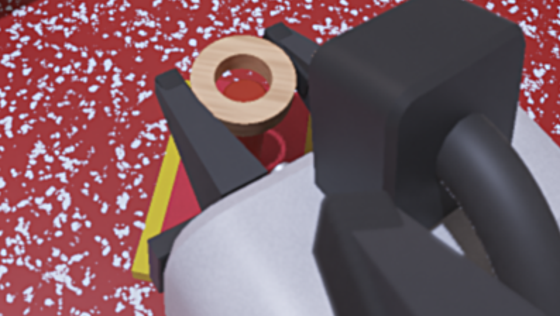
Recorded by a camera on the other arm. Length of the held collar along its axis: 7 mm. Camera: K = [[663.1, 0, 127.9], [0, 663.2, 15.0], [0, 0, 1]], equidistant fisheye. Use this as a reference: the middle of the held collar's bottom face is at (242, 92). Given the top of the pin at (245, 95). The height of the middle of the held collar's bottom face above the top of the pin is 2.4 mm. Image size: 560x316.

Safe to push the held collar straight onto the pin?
Not yet. Tilt the held collar's tail end 4° away from the camera, pivoting on its bottom. Move the held collar 1.0 mm right. Then slide it straight on.
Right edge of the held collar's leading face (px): (293, 95)
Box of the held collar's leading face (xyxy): [191, 51, 293, 136]
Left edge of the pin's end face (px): (225, 94)
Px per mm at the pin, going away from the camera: 2.8
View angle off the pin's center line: 37°
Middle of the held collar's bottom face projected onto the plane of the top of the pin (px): (241, 97)
